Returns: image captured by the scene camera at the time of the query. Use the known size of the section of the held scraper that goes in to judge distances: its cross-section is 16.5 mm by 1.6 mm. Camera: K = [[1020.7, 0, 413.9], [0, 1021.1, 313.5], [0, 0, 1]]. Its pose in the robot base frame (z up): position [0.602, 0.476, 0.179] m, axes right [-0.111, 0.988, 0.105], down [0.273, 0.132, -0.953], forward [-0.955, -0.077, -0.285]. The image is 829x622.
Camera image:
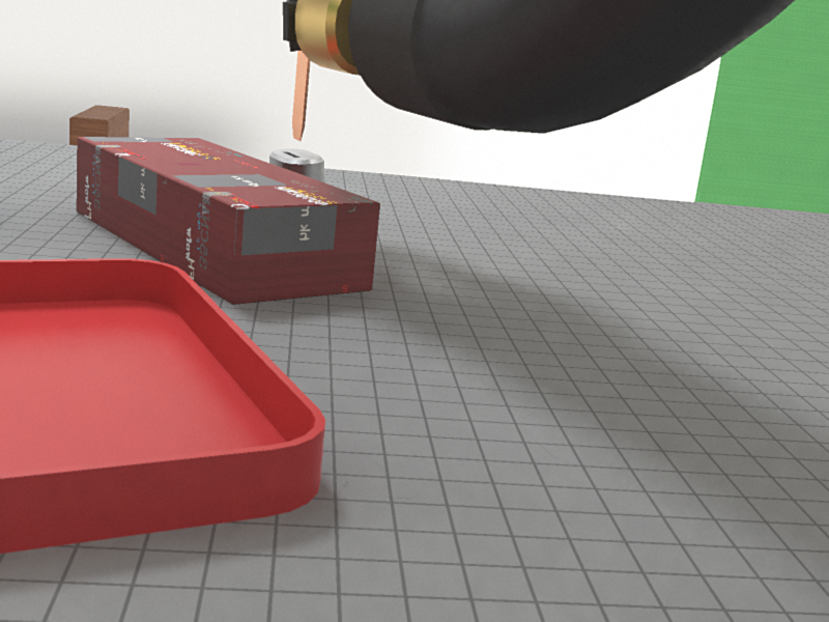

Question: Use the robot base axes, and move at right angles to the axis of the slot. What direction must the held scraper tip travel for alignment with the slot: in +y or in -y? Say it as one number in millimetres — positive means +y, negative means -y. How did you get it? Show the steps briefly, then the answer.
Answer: Move right ≈ -3.1 mm, along [-0.22, 0.97, 0.08]
Move away from the camera ≈ -1.4 mm, along [-0.97, -0.23, 0.03]
y: -3.1 × 0.97 + -1.4 × -0.23 = -2.7 mm
So: -2.7
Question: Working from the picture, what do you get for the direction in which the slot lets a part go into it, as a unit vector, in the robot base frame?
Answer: [-0.05, 0.07, -1.00]
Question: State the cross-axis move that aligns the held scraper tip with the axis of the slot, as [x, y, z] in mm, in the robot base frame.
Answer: [2.0, -2.7, -0.3]
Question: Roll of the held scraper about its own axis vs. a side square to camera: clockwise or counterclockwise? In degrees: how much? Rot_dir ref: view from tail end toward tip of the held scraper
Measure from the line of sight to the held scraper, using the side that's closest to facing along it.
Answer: Counterclockwise, 20°
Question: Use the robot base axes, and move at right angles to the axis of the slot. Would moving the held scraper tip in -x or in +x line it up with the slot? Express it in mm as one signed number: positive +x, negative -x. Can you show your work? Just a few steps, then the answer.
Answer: Move right ≈ -3.1 mm, along [-0.22, 0.97, 0.08]
Move away from the camera ≈ -1.4 mm, along [-0.97, -0.23, 0.03]
x: -3.1 × -0.22 + -1.4 × -0.97 = 2.0 mm
So: +2.0
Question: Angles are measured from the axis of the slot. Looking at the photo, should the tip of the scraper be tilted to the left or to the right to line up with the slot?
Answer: To the right.
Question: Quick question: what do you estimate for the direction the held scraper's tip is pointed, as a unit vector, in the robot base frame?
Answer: [0.00, -0.01, -1.00]
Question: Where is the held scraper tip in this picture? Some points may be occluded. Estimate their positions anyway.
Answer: (297, 139)
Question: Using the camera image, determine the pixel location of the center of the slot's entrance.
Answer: (291, 154)
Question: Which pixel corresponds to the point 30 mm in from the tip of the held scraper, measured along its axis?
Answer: (301, 82)
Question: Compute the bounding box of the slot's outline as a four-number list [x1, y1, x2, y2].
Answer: [281, 151, 301, 157]
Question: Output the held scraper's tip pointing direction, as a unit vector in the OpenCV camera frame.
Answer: [-0.12, 0.95, 0.29]
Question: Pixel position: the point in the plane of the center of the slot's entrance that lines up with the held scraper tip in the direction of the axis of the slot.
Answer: (297, 154)
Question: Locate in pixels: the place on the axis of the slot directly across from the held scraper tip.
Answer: (291, 140)
